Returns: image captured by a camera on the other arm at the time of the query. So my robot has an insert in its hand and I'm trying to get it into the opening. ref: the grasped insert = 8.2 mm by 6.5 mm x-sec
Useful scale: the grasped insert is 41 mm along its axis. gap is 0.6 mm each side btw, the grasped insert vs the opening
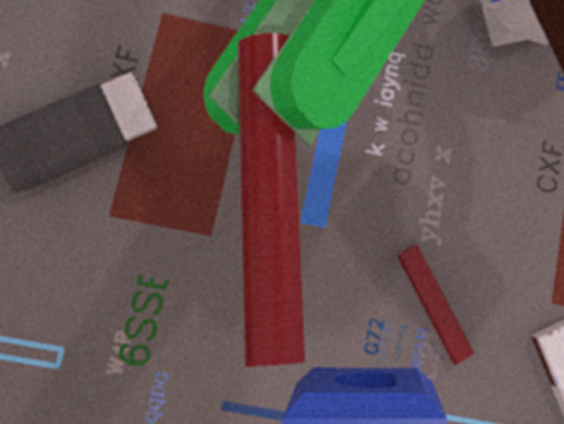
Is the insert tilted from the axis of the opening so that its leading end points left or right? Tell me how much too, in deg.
Right, 4°
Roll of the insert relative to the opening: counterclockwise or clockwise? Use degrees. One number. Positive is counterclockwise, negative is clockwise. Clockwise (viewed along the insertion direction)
+19
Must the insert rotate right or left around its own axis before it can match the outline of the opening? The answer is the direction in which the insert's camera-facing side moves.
Left
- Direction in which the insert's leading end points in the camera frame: [0.07, 0.95, -0.29]
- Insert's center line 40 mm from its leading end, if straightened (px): (286,38)
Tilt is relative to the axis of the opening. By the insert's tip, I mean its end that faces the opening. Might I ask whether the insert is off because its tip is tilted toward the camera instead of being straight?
Yes
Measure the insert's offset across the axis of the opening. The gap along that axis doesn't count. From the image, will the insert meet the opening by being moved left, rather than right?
No
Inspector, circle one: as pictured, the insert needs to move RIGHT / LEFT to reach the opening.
Right
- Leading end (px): (279,363)
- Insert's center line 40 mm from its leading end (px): (268,50)
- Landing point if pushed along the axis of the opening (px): (279,380)
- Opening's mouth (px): (372,379)
